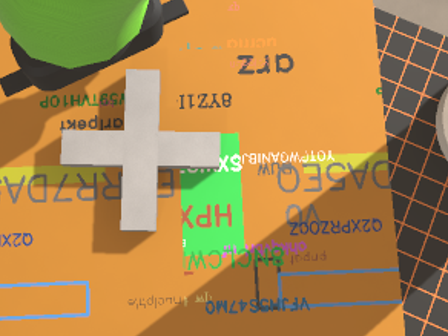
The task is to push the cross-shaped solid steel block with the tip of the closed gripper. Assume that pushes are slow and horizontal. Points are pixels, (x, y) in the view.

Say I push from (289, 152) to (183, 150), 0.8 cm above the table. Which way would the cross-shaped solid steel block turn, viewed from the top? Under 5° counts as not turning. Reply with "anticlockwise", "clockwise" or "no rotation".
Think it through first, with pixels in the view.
In the view, it goes mostly left.
The center of mass is at (141, 149).
The push's line passes through the center of mass.
Pushing left, through the center of mass, slides it with almost no turn.
Answer: no rotation
